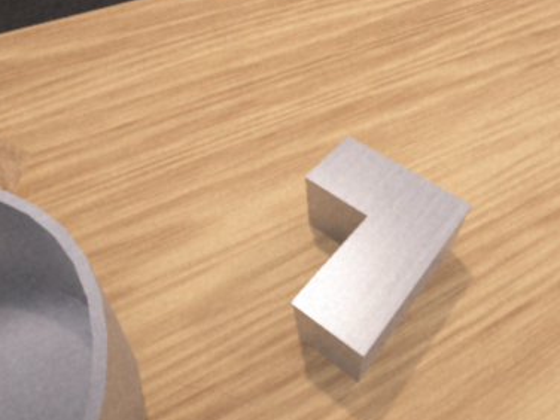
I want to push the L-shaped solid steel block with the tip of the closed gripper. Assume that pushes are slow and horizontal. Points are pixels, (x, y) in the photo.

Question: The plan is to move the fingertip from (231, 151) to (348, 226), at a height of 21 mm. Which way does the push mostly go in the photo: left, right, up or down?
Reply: right

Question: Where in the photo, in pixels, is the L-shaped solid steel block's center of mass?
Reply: (375, 248)

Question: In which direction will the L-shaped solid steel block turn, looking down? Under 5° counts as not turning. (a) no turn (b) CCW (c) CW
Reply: a
